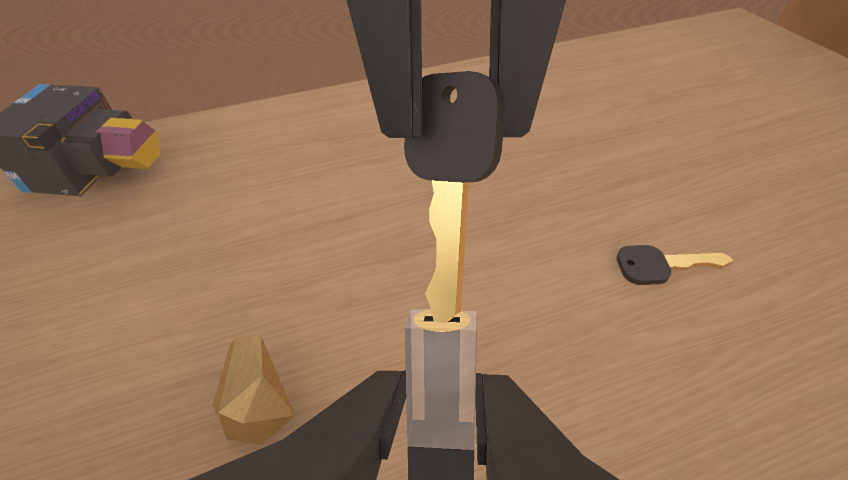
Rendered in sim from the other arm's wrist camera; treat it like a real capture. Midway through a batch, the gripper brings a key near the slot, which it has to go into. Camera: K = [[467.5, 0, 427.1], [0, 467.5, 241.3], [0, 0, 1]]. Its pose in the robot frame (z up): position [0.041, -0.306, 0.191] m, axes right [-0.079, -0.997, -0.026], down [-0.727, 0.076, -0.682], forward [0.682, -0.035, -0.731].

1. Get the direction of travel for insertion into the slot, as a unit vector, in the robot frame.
[-0.53, 0.06, -0.85]

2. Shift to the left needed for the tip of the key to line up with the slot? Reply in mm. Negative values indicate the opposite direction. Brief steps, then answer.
Tip at (441, 320), slot at (441, 319)
Gap along the axis ≈ 3.1 mm
Pushed straight in, it lands at (441, 332)
Its miss has a component of 0.3 px to the left
Scale that way ≈ 3.96 px/mm
Offset = 0.3 / 3.96 = 0.1 mm
So: -0.1

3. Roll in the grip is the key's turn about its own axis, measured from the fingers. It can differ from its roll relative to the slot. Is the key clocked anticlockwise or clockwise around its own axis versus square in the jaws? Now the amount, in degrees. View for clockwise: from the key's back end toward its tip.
29 degrees clockwise

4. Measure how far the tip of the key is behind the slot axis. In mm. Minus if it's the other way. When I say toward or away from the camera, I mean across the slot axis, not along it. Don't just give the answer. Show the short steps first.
Tip at (441, 320), slot at (441, 319)
Gap along the axis ≈ 3.1 mm
Pushed straight in, it lands at (441, 332)
Its miss has a component of 13.3 px toward the viewer
Scale that way ≈ 1.71 px/mm
Offset = 13.3 / 1.71 = 7.8 mm
So: -7.8

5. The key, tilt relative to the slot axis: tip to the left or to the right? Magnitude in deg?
3 degrees left

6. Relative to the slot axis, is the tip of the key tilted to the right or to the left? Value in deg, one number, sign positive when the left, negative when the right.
3

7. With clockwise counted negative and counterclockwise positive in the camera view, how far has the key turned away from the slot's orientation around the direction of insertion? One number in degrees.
-29°

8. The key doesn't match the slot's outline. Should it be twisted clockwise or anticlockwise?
anticlockwise

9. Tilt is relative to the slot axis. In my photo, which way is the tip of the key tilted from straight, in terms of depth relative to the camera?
Toward the camera

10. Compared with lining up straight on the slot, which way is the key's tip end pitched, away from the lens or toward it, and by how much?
Toward the lens, 5°

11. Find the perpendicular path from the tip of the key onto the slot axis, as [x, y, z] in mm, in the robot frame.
[6.5, -0.7, -4.1]

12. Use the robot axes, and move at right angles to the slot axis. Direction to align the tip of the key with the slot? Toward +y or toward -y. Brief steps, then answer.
Move to the right ≈ 0.1 mm, along [-0.10, -1.00, 0.00]
Move away from the viewer ≈ 7.8 mm, along [0.84, -0.08, -0.53]
y: 0.1 × -1.0 + 7.8 × -0.08 = -0.7 mm
So: -y

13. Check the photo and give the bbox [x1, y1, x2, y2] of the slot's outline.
[423, 316, 460, 322]

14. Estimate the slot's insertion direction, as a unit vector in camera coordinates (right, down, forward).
[0.01, 0.97, 0.26]

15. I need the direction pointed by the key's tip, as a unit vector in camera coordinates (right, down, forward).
[-0.05, 0.98, 0.17]

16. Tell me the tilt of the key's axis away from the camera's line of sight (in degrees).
71

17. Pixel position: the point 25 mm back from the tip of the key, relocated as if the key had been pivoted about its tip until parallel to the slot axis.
(441, 220)

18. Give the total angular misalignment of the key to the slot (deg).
6
